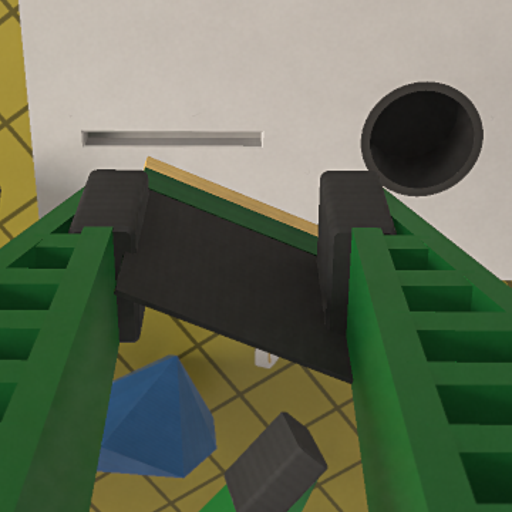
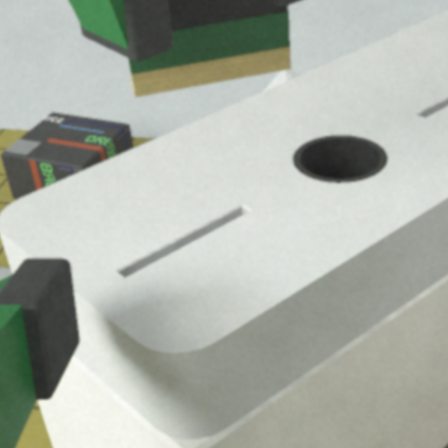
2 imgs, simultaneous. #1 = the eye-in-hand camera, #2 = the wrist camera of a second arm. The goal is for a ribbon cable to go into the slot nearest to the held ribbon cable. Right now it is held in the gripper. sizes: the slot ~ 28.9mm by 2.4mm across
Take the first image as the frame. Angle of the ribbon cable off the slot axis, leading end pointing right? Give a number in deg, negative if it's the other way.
0.0

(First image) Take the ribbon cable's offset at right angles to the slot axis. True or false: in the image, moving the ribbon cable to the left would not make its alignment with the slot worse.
True

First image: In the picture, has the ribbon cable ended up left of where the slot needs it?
No

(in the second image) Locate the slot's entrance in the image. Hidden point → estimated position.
(186, 239)

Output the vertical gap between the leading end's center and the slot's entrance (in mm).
26.4

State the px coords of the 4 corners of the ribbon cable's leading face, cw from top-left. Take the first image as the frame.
(148, 156), (329, 229), (325, 235), (145, 162)

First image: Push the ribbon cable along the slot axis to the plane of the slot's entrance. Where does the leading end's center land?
(240, 130)

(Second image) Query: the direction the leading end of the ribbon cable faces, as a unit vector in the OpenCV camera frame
[0.03, 0.76, 0.65]

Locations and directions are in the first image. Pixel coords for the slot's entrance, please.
(172, 139)

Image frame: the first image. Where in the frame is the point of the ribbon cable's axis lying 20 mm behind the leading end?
(237, 263)

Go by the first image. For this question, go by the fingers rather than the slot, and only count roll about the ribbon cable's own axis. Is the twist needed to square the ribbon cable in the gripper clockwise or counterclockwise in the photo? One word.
counterclockwise

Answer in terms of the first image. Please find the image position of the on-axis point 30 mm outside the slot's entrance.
(158, 217)

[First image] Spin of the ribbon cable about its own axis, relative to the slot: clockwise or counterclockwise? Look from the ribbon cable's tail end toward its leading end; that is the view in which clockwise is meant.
clockwise

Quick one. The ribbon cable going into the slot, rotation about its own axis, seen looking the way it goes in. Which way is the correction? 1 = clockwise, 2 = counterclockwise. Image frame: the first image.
2

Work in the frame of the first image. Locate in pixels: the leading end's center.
(239, 196)

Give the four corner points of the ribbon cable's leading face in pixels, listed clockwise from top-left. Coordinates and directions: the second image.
(134, 94), (288, 66), (290, 69), (136, 97)

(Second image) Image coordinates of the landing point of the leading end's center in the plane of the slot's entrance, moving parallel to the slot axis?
(227, 211)

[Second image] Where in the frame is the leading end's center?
(214, 81)

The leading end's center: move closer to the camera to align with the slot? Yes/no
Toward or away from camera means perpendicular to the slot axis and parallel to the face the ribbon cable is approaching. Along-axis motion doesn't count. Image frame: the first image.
no

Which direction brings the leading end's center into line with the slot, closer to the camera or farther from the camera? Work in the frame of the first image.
farther

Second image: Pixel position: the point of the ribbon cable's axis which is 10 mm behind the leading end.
(208, 23)
